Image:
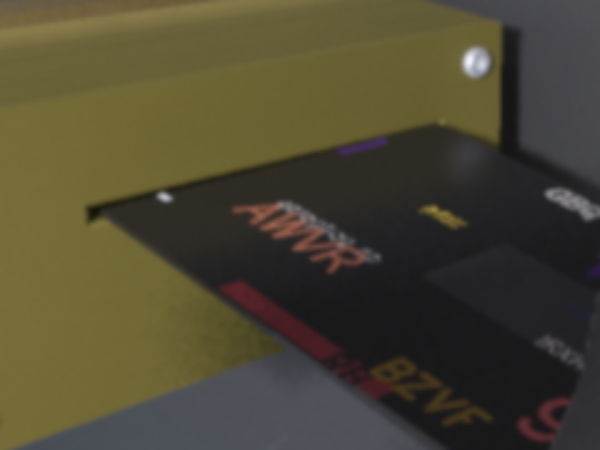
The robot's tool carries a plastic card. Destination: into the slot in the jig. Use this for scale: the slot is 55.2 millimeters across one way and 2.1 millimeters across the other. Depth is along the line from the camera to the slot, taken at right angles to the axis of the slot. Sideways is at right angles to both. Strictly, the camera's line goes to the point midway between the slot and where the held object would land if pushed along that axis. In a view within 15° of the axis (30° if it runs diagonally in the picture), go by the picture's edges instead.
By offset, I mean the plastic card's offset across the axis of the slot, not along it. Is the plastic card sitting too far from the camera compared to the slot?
No
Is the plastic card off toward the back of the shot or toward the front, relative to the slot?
Toward the front
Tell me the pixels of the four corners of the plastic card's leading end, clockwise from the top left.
[111, 206], [431, 124], [431, 129], [111, 212]
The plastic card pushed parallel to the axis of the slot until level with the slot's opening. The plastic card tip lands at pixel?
[279, 159]
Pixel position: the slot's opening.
[284, 168]
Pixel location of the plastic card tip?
[288, 163]
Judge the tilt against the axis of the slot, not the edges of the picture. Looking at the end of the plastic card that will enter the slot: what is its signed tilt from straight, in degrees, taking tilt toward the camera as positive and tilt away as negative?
5°
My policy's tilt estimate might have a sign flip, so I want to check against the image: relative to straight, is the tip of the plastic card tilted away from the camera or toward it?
The tip is tilted toward the camera.
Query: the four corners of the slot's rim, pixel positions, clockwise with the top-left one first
[92, 208], [438, 124], [438, 137], [93, 224]
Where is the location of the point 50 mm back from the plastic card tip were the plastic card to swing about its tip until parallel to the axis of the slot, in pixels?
[540, 279]
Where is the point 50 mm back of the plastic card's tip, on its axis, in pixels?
[547, 314]
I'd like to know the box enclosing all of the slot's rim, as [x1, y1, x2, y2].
[92, 124, 438, 224]
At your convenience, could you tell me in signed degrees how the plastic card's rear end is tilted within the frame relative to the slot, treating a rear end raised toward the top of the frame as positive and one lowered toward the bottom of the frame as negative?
-4°
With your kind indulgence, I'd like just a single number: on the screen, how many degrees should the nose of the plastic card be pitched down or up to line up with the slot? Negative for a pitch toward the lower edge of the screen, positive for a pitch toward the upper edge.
-4°
